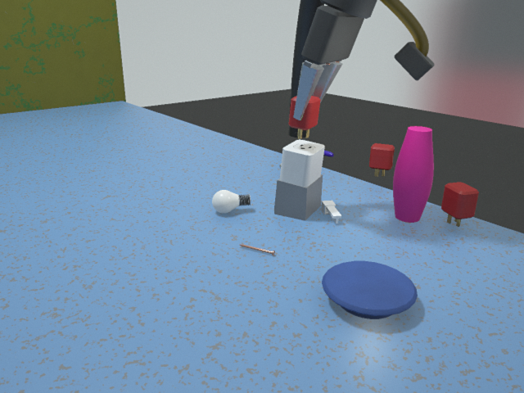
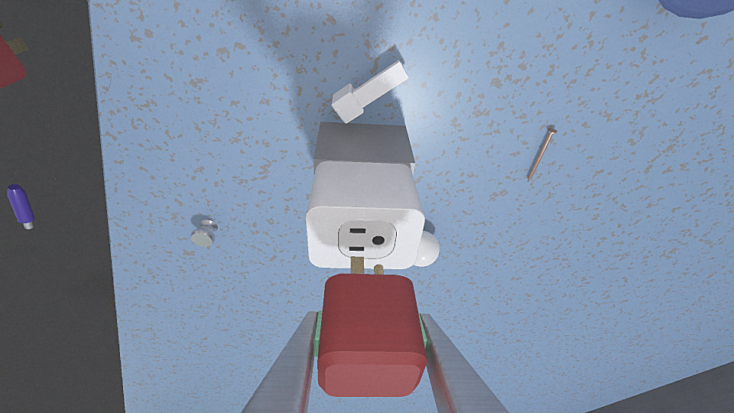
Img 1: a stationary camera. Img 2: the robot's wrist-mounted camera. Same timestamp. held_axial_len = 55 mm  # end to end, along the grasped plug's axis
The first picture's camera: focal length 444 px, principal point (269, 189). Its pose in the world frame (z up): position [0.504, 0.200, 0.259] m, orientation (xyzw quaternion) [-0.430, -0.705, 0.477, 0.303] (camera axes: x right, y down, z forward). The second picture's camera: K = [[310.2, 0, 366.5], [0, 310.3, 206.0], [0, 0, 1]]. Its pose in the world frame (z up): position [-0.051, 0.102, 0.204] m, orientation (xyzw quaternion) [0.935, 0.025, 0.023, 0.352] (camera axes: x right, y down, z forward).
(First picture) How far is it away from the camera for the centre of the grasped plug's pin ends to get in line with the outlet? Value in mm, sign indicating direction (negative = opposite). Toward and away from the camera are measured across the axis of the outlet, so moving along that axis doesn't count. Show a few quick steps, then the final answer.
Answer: The first picture: tip at (301, 137), outlet at (304, 147)
The second picture: tip at (366, 266), outlet at (367, 240)
Let g be the gap along the axis, d the offset away from the first picture's camera, and s the offset to the right in the first picture
s ≈ -5.5 mm
In the first picture it looks 12.7 mm out along the axis: 0.95 g + 0.3 d = 12.7
In the second picture it looks -0.7 mm across the axis (right is positive): -0.96 d - 0.26 s = -0.7
Solving: g = 12.7 mm, d = 2.2 mm
So: -2.2

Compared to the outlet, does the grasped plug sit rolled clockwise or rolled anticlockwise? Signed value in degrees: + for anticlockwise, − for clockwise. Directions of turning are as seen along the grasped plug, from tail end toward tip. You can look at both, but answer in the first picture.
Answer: -1

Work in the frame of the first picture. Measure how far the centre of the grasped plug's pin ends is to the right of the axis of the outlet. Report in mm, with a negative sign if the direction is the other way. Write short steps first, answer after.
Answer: Tip at (301, 137), outlet at (304, 147)
Gap along the axis ≈ 12.6 mm
Pushed straight in, it lands at (300, 146)
Its miss has a component of 4.0 px to the left
Scale that way ≈ 0.73 px/mm
Offset = 4.0 / 0.73 = 5.5 mm
So: -5.5

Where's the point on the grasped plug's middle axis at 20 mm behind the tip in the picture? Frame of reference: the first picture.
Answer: (303, 123)

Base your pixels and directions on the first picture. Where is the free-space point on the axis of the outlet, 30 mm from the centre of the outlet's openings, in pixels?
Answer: (306, 125)

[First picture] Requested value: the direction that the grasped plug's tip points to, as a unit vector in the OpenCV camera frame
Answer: [-0.09, 0.92, 0.39]

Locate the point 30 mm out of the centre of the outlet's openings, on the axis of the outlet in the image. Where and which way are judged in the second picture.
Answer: (369, 287)

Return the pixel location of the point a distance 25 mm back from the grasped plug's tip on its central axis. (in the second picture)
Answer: (368, 309)

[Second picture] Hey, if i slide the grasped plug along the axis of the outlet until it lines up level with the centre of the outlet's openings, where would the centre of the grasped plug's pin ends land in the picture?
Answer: (366, 248)
